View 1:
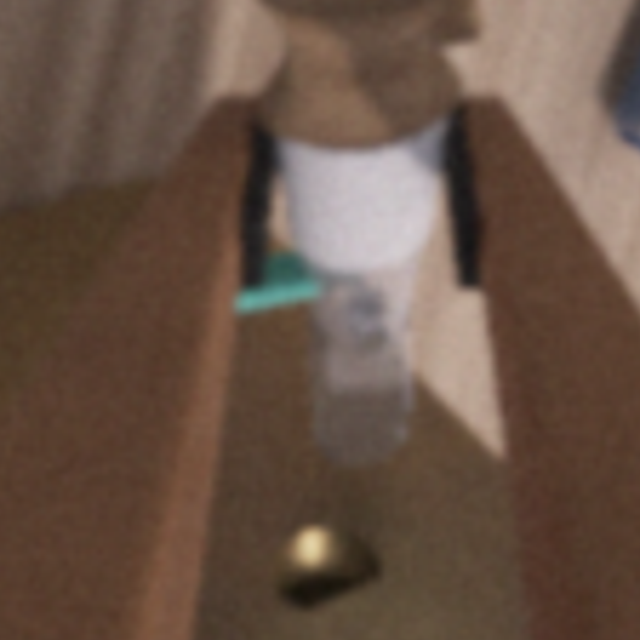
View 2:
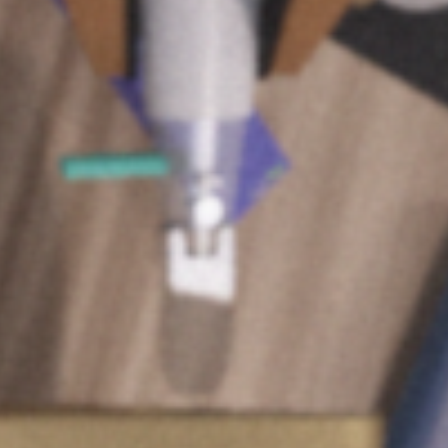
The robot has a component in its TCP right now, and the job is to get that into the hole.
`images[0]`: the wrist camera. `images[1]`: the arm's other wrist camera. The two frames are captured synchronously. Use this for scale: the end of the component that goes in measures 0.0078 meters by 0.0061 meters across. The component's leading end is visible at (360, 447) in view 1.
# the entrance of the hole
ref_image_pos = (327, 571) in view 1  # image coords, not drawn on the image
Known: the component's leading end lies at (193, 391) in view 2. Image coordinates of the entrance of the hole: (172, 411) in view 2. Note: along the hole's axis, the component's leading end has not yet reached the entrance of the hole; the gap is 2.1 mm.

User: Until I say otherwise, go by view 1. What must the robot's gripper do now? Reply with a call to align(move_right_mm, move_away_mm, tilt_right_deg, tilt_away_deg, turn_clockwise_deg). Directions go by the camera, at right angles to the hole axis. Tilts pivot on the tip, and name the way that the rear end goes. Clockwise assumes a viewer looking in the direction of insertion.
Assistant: align(-2.6, -12.1, 1, 20, -17)

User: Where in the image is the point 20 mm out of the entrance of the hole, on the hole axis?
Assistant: (329, 354)

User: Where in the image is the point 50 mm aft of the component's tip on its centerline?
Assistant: (360, 31)

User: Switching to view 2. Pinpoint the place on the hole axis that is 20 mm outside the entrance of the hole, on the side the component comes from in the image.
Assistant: (175, 212)

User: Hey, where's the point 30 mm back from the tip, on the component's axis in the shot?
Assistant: (197, 115)

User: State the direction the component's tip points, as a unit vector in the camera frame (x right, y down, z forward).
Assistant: [0.00, 0.95, 0.32]

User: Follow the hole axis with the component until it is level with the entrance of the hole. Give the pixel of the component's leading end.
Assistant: (193, 409)

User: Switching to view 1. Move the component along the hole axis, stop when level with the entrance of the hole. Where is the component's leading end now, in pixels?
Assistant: (360, 467)

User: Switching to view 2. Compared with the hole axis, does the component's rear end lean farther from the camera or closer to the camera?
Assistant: Closer

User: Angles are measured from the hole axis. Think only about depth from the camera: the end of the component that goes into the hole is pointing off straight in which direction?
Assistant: Away from the camera
